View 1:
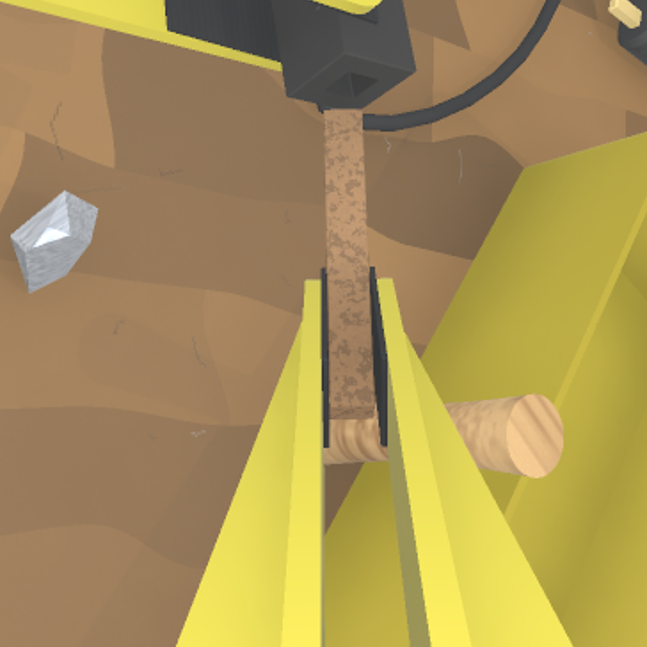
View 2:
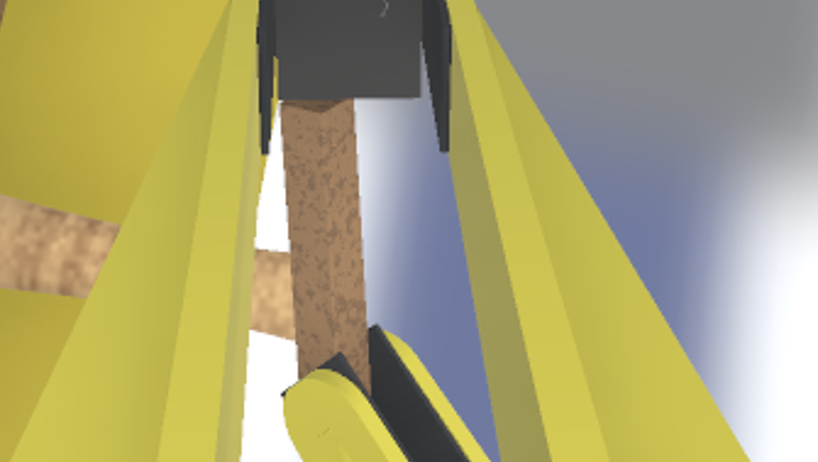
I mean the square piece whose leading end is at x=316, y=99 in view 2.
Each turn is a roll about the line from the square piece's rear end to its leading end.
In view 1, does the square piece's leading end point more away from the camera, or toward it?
Away

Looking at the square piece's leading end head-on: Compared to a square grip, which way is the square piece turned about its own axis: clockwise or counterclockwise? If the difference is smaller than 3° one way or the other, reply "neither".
neither

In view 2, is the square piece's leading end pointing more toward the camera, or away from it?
Toward
